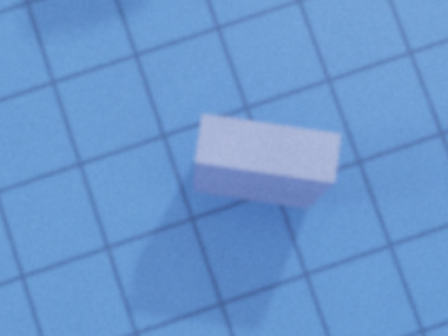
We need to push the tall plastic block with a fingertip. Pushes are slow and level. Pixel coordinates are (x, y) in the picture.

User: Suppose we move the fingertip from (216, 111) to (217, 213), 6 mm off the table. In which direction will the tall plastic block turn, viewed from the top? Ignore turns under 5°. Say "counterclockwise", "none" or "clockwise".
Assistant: counterclockwise
